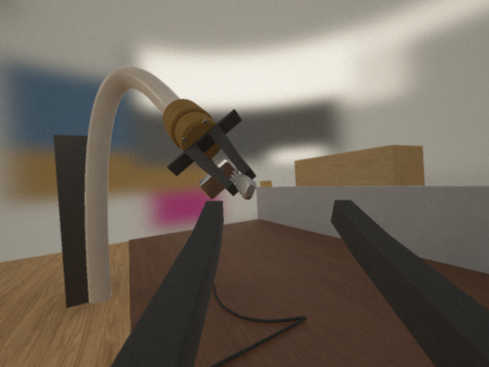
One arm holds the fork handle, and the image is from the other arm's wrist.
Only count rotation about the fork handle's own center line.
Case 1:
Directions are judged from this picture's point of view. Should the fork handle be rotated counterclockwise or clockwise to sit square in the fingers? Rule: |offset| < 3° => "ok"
Clockwise

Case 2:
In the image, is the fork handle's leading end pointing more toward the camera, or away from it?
Toward

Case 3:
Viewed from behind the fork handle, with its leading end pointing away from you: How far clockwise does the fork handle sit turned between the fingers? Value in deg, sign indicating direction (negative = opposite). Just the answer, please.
29

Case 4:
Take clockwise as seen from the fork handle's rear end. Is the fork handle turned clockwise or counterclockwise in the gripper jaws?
Clockwise
